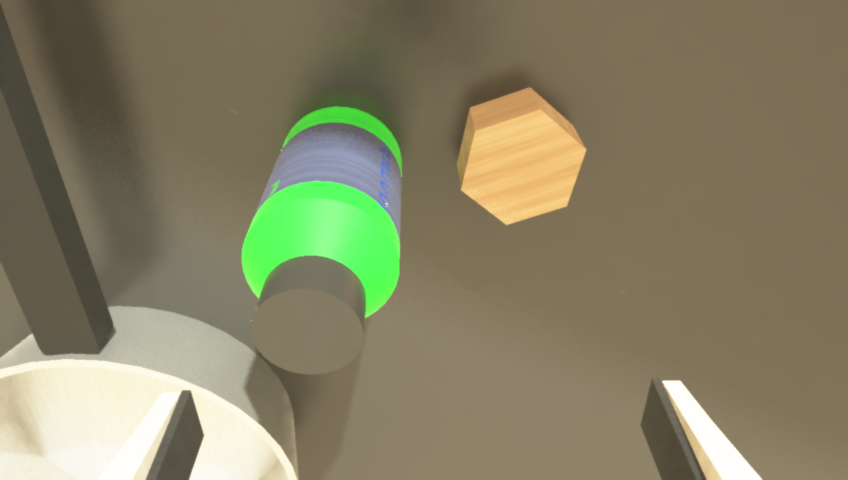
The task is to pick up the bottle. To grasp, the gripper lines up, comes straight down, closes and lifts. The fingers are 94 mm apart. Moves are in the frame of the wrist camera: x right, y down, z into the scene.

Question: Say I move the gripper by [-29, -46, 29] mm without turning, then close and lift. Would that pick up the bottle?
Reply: No

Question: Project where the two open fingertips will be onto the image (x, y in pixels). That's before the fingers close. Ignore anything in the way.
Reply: [125, 199] and [493, 191]

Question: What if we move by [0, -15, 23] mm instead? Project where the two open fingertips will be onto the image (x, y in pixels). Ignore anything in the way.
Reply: [231, 324] and [613, 315]

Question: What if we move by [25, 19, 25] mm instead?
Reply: [333, 460] and [709, 451]

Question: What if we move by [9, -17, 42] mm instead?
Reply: [285, 308] and [624, 301]

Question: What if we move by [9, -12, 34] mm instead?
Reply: [279, 330] and [634, 322]

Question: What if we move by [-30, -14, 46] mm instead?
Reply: [151, 317] and [483, 310]

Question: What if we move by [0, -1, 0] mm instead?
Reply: [198, 406] and [645, 396]
